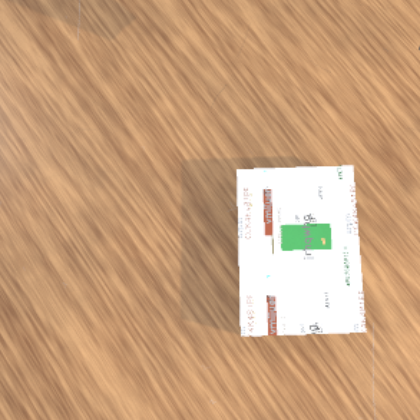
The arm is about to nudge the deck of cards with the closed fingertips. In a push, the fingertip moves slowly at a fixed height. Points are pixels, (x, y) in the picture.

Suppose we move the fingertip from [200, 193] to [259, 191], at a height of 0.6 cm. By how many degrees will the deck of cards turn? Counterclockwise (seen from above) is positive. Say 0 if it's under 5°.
-19

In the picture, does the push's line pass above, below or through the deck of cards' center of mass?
Above it

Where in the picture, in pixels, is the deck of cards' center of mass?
[297, 250]

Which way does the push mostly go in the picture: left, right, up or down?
right
